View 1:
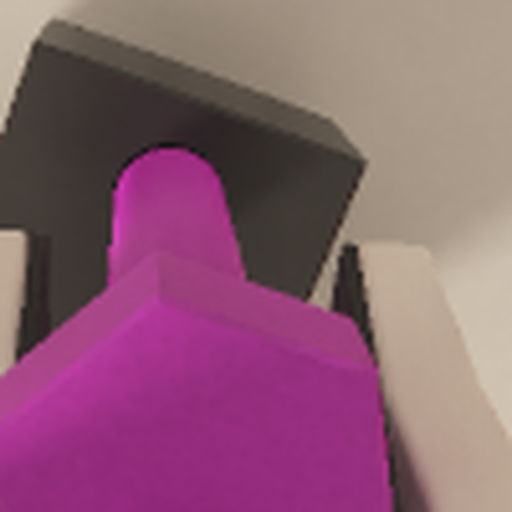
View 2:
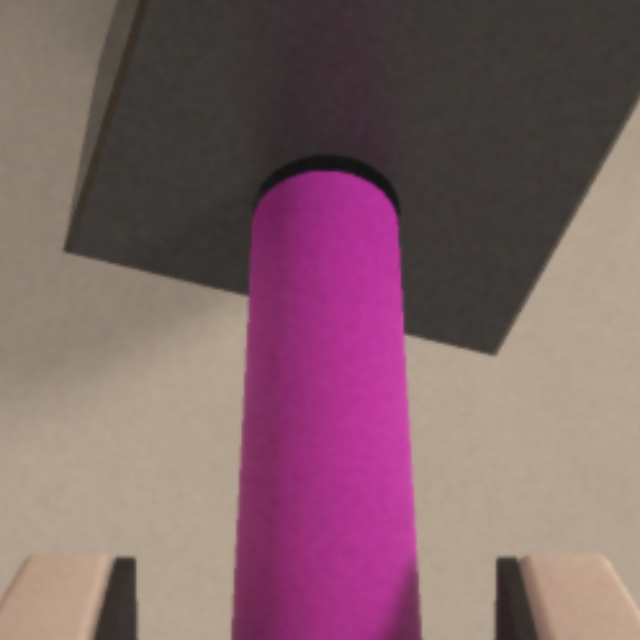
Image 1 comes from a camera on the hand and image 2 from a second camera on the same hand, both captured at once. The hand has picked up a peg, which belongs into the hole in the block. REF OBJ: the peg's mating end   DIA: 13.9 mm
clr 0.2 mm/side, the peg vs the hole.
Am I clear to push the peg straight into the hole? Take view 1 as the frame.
Yes. It's lined up and straight, so guide it straight in.
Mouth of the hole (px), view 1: [167, 197]
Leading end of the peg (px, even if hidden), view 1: [169, 200]
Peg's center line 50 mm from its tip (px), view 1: [180, 328]
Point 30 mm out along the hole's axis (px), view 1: [172, 260]
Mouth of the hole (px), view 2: [326, 213]
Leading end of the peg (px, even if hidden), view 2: [325, 224]
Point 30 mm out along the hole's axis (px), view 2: [328, 444]
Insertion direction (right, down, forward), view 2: [0.00, -0.63, 0.78]
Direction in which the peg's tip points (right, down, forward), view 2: [0.00, -0.63, 0.78]
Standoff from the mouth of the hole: 2 mm
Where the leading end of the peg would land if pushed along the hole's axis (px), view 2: [324, 213]
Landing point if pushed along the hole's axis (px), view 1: [168, 197]
